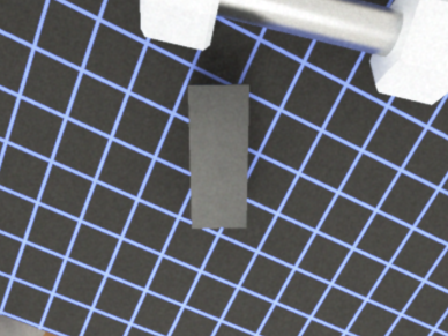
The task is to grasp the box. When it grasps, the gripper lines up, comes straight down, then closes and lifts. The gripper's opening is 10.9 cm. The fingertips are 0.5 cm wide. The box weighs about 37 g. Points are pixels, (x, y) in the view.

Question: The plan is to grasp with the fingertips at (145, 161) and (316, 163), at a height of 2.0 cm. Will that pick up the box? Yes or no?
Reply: Yes
